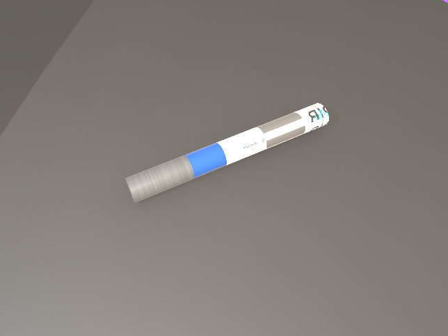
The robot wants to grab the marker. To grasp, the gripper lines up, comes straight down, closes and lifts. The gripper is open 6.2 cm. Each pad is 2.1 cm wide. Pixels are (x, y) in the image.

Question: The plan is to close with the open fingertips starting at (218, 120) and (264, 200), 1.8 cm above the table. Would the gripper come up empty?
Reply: Yes
